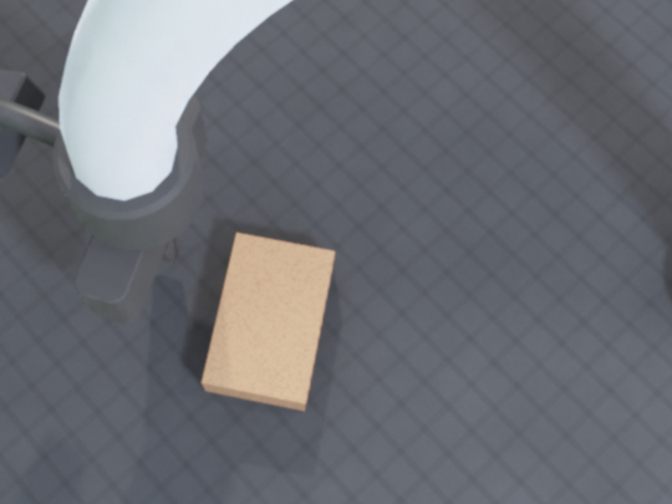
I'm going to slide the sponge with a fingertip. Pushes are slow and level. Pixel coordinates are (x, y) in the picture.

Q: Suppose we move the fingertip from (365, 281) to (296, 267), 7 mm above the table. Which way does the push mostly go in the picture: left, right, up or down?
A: left

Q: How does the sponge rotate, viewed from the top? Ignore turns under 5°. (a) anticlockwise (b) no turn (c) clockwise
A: a
